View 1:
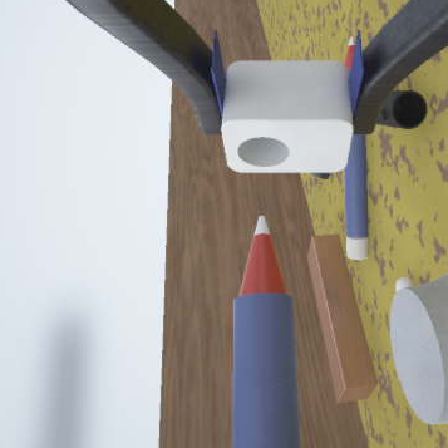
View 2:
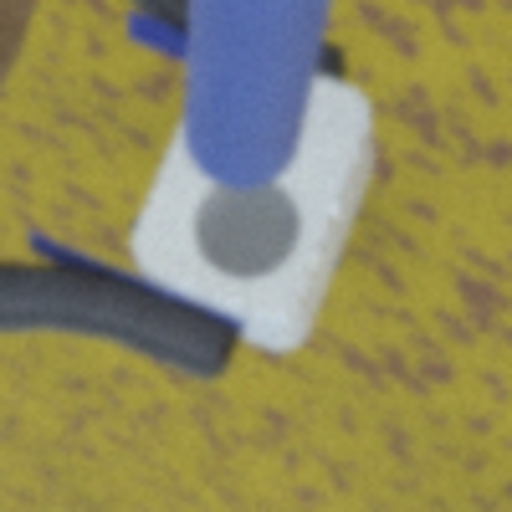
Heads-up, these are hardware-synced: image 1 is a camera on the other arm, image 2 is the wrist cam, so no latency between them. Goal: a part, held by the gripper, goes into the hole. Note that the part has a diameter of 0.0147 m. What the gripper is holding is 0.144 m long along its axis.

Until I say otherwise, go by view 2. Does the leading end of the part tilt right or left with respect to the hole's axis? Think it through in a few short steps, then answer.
Leading end at (235, 182)
50 mm back along its center line: (252, 53)
If it were straight, that would be at (201, 54)
The difference has a component of 50.2 px right
At about 8.87 px/mm, that's 50.2 / 8.87 = 5.7 mm
Its back end leans asin(5.7 / 50) = 7° that way, so its leading end points left
=> Left

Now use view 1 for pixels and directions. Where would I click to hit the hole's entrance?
(263, 152)

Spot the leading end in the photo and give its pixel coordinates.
(261, 216)

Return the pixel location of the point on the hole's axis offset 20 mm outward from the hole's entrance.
(261, 213)

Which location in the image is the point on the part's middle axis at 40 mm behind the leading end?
(265, 382)

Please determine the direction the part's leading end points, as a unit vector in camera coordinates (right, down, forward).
[-0.05, -0.87, 0.49]

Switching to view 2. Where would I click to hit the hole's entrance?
(247, 226)

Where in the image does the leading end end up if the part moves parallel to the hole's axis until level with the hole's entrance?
(247, 225)

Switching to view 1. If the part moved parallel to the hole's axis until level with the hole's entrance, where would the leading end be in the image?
(264, 152)
